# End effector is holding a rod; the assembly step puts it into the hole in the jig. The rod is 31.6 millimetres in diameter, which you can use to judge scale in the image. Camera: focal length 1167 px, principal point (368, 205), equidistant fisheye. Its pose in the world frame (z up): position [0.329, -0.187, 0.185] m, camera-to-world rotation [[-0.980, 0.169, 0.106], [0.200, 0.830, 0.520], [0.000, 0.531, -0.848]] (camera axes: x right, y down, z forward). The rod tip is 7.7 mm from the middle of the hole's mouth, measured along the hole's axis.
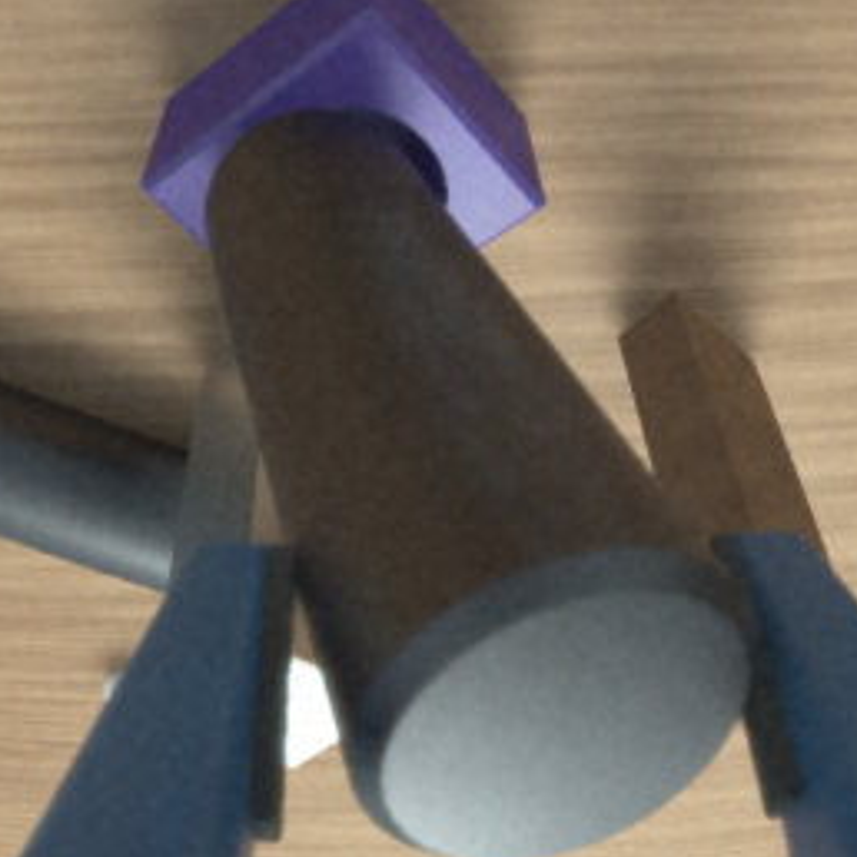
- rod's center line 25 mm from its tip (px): (342, 274)
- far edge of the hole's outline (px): (338, 282)
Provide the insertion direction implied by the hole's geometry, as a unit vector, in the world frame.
[0.00, 0.00, -1.00]
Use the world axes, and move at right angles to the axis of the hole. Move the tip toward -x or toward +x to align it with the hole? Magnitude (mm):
4.2 mm -x
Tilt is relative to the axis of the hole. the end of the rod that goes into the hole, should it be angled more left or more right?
right
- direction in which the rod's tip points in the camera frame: [-0.22, -0.35, 0.91]
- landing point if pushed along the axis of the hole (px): (311, 179)
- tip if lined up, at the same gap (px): (343, 225)
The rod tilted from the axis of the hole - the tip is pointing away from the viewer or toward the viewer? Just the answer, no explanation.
away
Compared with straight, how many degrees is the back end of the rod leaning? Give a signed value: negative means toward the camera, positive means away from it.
-12°
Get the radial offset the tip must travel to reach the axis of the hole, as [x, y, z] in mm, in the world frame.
[-4.2, 4.3, 0.0]
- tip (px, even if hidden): (309, 206)
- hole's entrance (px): (344, 198)
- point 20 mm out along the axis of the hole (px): (341, 273)
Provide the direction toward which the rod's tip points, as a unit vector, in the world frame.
[0.25, 0.14, -0.96]
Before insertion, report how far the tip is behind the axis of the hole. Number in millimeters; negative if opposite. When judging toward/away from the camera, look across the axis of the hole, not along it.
-3.1
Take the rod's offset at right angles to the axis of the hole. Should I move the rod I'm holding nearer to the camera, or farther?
I should move it farther.
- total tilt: 17 deg
